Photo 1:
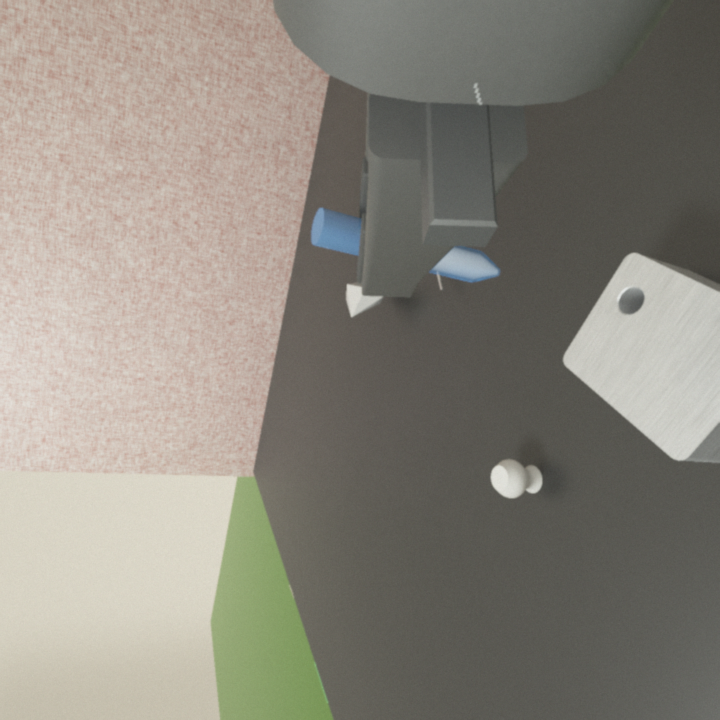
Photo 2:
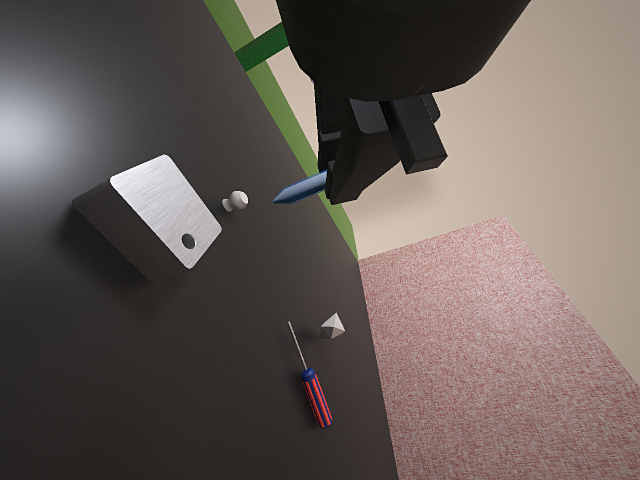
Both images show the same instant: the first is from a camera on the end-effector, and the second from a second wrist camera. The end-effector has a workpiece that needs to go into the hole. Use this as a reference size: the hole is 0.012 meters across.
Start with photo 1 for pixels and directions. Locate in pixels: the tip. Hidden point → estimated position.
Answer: (497, 272)

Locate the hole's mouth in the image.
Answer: (630, 300)

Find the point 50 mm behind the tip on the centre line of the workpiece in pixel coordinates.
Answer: (377, 241)

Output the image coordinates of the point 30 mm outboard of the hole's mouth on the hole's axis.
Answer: (581, 287)

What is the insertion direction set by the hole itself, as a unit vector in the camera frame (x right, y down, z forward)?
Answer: [0.91, 0.12, 0.40]

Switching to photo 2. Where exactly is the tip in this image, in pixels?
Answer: (273, 201)

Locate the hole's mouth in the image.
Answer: (189, 241)

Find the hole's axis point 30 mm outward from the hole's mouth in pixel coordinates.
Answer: (221, 228)

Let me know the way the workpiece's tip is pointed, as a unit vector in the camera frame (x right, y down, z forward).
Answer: [-0.91, 0.31, 0.28]

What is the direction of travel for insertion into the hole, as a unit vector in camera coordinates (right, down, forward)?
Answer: [-0.91, 0.31, 0.28]

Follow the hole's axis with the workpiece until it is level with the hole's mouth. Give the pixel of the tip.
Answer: (188, 237)

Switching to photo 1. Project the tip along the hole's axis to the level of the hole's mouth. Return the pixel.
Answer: (632, 306)

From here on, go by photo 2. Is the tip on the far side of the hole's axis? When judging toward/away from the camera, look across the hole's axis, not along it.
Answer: Yes

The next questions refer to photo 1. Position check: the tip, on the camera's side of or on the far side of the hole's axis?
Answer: Camera's side
